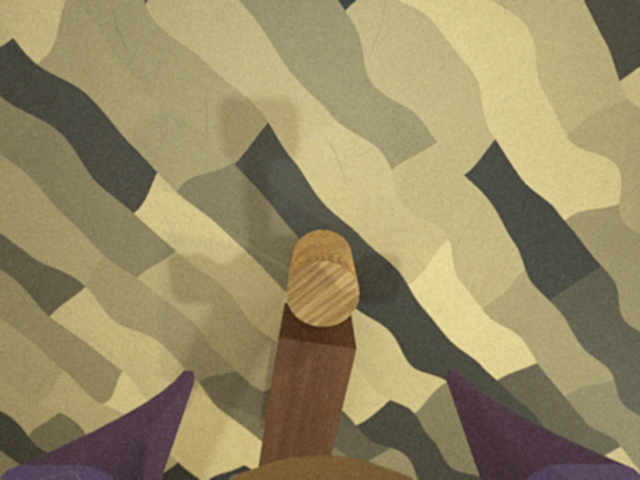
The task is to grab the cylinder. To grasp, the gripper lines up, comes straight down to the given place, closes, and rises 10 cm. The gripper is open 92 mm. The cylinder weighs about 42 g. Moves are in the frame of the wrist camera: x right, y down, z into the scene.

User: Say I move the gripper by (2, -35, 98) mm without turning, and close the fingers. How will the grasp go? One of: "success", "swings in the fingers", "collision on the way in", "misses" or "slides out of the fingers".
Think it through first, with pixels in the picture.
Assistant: Open fingertips: (250, 263) and (397, 263)
Their height above the table: 26 mm
Way in: clear.
The fingers overlap it by 29 mm from their tips.
Width at the pads: 40 mm
Once gripped, the pads press on it head-on.
Weight: about 42 g
Center of mass: (322, 274), 7 mm horizontally from the middle of where it's gripped
The pads can hold that.
Answer: success
